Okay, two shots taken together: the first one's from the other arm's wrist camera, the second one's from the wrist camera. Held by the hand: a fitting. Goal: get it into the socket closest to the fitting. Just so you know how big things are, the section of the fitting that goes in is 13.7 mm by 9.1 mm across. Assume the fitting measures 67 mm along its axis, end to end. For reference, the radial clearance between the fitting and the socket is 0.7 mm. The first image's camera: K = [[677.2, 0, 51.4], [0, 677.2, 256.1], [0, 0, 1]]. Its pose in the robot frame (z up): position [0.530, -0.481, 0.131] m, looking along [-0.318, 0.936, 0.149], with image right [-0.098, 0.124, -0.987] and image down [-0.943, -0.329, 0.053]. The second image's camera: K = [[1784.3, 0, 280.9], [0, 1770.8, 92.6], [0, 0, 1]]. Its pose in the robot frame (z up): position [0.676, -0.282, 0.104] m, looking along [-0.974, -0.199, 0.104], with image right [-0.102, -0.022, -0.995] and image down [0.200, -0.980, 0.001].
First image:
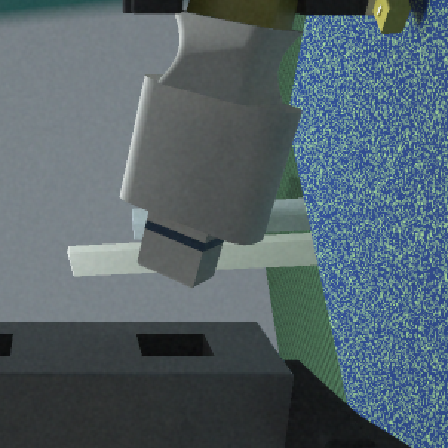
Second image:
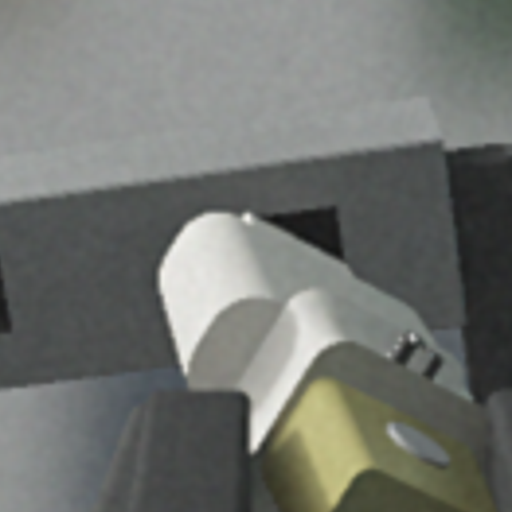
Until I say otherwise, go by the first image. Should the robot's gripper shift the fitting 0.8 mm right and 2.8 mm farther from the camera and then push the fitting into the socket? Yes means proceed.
No. That move goes the wrong way. Tilt the fitting's tail end 10° left and 2° farther from the camera, pivoting on its tip. Roll it 39° counterclockwise, as seen from its tail end. Move the fitting 0.8 mm right and 2.8 mm closer to the camera. Then guide it straight in.
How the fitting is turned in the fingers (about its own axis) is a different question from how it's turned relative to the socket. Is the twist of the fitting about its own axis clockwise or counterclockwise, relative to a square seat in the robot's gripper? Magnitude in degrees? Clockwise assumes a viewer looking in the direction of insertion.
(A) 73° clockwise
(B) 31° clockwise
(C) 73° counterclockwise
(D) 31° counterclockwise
B
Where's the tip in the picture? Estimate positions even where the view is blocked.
[174, 271]
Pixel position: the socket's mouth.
[174, 344]
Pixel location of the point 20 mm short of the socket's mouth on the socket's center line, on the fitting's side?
[179, 257]
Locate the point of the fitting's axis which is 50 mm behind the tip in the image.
[236, 27]
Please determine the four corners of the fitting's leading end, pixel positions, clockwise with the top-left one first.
[138, 264], [159, 255], [211, 278], [191, 288]
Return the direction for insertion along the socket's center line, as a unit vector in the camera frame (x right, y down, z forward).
[0.00, 0.94, 0.33]
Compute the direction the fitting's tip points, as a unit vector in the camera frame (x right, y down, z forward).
[-0.16, 0.91, 0.39]
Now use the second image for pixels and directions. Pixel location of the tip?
[276, 270]
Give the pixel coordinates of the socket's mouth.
[282, 254]
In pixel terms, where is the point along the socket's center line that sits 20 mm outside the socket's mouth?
[282, 304]
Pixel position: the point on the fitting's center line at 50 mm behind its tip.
[365, 459]
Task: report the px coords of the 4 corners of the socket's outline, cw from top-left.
[216, 222], [336, 205], [348, 285], [228, 302]
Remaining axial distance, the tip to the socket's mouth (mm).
15.9 mm
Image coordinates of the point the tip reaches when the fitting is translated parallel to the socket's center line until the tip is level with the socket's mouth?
[276, 232]
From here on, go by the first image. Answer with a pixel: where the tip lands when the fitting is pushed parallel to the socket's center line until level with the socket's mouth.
[170, 338]
